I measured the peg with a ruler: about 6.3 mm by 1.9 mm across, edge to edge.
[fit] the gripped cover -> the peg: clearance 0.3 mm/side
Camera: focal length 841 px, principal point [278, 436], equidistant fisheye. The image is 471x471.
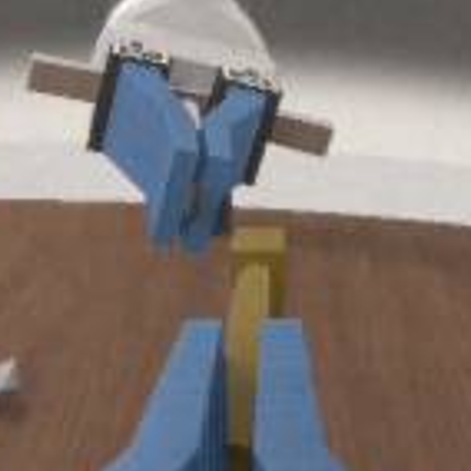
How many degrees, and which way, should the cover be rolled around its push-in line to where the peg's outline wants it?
16° clockwise.
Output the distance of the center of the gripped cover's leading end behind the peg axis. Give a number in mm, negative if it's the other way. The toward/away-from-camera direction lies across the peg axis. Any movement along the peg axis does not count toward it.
10
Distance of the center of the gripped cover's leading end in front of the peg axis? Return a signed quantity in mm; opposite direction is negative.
-10
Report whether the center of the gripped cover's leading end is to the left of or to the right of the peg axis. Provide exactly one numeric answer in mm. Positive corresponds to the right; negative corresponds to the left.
10
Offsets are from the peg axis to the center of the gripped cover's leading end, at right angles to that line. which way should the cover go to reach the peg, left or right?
left
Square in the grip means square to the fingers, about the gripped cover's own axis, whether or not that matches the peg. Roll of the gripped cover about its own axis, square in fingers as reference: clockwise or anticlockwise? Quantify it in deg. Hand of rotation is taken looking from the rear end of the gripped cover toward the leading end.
clockwise, 1 degree
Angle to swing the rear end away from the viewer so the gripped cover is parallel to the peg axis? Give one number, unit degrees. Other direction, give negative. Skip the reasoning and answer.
6
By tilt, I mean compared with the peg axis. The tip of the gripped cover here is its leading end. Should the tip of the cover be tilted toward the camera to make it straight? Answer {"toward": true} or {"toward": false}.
{"toward": true}
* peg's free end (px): [194, 207]
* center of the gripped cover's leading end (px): [260, 260]
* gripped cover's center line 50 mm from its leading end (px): [247, 389]
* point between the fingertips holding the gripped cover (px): [245, 395]
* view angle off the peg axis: 21 degrees
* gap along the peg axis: 8 mm
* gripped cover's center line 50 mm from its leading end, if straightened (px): [300, 414]
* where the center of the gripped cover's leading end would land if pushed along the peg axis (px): [256, 242]
